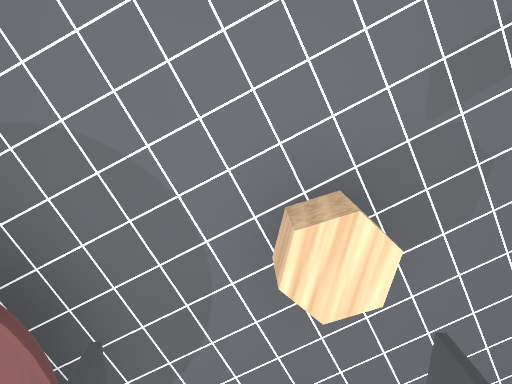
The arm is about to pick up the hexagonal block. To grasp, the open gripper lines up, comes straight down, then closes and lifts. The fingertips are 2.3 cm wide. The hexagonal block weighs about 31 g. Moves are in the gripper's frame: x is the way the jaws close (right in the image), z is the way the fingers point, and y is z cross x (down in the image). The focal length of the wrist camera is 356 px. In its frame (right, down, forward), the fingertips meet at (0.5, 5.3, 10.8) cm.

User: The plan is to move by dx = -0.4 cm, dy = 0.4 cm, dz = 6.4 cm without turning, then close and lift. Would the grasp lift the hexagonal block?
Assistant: No.

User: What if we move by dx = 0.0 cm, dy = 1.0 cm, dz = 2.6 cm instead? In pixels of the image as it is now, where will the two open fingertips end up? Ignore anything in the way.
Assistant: (134, 338) and (390, 331)
